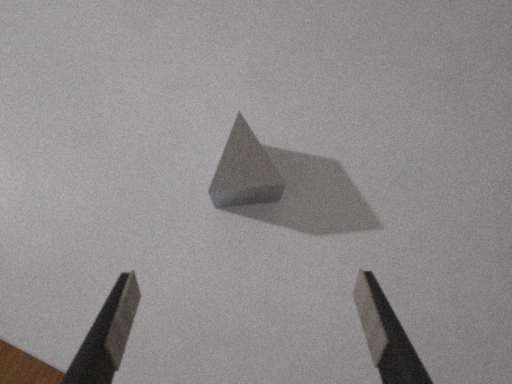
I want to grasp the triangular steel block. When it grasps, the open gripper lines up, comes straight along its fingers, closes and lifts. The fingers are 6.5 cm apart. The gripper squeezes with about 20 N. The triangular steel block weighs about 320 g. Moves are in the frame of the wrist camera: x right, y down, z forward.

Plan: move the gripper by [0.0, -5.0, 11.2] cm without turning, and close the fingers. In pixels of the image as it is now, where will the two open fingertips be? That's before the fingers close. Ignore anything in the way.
[199, 154] and [303, 154]

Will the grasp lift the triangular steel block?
Yes

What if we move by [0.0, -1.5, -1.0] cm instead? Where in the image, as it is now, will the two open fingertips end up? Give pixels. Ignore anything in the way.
[125, 237] and [366, 237]

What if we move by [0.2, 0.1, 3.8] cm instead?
[174, 261] and [332, 260]

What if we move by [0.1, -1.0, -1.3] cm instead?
[126, 255] and [375, 254]

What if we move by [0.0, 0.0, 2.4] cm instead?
[160, 265] and [337, 264]
